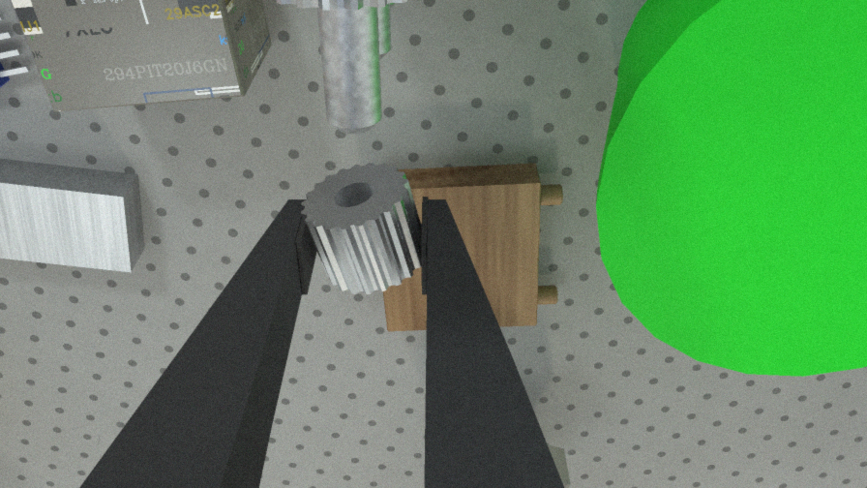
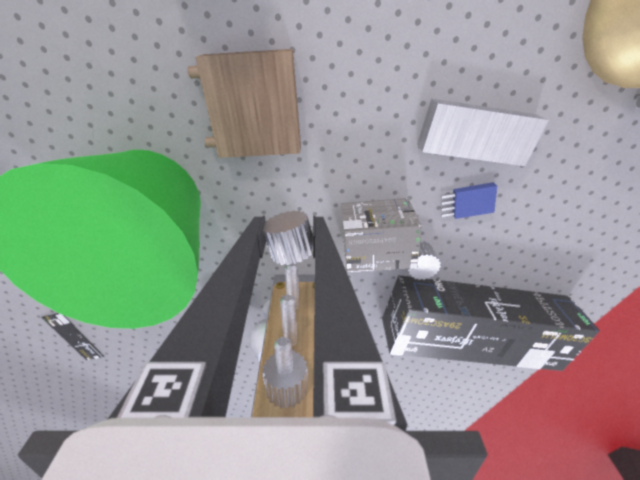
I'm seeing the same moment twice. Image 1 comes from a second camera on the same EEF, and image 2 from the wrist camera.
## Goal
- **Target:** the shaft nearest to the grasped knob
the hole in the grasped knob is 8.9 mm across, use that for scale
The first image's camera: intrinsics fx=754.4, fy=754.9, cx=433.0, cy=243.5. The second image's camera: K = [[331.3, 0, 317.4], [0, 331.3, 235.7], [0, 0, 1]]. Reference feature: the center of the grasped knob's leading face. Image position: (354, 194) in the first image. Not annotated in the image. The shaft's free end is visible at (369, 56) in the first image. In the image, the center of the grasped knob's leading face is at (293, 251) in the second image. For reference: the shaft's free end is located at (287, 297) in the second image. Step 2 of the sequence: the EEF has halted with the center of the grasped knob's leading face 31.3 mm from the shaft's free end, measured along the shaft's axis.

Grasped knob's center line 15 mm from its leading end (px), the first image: (373, 247)
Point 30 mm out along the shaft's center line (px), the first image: (375, 194)
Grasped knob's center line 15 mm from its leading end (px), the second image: (286, 227)
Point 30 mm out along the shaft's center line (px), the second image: (284, 256)
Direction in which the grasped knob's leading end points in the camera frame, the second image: [0.22, 0.85, 0.47]
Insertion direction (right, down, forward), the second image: [0.00, 0.83, 0.56]
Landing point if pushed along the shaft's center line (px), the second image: (296, 295)
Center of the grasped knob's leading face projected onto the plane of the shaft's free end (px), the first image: (344, 52)

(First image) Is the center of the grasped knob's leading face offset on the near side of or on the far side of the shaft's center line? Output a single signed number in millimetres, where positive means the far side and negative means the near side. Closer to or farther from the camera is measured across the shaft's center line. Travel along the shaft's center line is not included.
2.6

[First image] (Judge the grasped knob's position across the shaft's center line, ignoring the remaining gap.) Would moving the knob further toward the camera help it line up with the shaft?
Yes

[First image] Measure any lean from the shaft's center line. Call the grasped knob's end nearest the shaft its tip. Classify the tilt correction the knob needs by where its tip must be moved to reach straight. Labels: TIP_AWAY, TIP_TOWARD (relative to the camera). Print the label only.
TIP_AWAY

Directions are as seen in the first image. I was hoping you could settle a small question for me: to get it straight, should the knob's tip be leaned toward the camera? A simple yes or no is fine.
No

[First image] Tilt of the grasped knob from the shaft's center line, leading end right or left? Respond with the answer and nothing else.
Left
